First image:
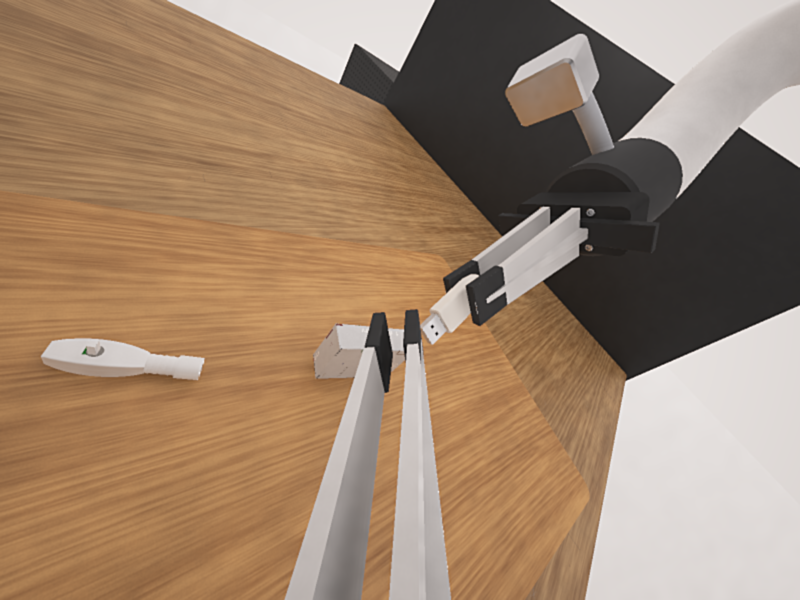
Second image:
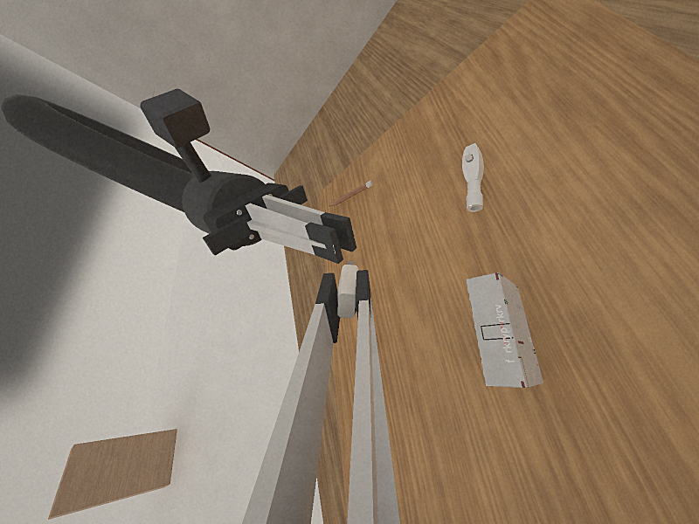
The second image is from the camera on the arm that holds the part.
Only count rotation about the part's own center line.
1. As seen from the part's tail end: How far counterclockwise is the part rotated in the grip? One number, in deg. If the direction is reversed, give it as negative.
-11.0
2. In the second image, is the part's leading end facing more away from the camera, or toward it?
Away
